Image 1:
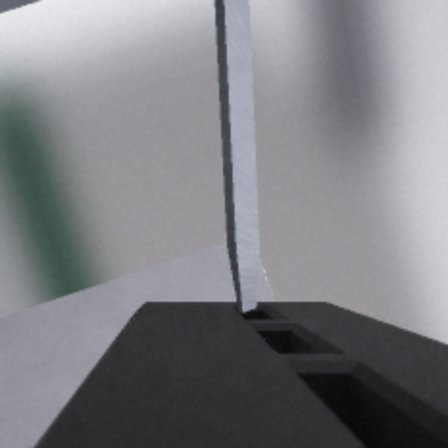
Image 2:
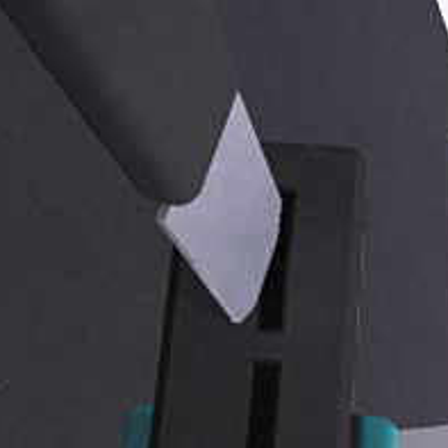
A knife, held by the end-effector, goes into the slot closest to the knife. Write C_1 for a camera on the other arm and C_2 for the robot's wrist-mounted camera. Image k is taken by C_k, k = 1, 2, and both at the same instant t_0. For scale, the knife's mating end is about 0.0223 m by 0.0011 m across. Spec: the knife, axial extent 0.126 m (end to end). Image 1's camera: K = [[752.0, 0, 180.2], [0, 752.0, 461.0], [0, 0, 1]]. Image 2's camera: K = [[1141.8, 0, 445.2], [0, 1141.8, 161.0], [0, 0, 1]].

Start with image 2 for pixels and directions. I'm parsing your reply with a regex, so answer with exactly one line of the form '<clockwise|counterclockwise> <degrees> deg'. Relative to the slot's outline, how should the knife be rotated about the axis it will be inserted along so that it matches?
counterclockwise 12.9 deg
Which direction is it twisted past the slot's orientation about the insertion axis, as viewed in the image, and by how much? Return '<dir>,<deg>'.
clockwise,12.9
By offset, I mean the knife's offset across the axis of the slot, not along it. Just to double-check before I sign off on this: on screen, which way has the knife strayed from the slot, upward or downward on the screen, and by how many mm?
Downward, 2 mm
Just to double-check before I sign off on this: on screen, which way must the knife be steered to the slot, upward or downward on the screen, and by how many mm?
Upward, 2 mm
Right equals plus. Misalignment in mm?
-2 mm
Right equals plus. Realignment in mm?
2 mm
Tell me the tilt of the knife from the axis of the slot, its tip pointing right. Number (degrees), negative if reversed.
3.8
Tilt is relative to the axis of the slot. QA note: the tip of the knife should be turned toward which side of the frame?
Left
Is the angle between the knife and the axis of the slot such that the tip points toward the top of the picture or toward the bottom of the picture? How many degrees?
down, 2.5°
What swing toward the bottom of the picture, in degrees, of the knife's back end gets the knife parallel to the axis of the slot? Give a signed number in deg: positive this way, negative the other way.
2.5
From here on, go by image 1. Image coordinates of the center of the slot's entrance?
(257, 311)
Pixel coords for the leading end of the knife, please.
(247, 310)
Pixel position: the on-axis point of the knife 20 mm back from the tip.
(240, 152)
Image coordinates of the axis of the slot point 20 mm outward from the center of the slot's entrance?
(261, 155)
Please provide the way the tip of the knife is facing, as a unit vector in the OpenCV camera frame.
[0.07, 0.97, 0.23]
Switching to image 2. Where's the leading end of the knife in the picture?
(264, 272)
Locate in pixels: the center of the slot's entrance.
(274, 259)
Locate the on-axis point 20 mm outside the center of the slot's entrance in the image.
(266, 231)
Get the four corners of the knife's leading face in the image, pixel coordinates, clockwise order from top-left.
(274, 237), (277, 238), (254, 306), (251, 306)
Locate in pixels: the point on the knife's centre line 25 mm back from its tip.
(242, 231)
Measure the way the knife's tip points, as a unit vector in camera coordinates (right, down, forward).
[-0.01, 0.34, 0.94]
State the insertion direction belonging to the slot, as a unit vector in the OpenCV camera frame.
[-0.08, 0.30, 0.95]
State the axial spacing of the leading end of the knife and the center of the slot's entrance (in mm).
0 mm
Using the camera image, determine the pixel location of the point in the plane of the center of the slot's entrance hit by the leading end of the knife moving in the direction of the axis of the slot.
(264, 272)
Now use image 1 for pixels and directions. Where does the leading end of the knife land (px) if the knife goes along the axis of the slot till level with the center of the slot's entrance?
(247, 312)
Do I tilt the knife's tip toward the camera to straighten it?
No.
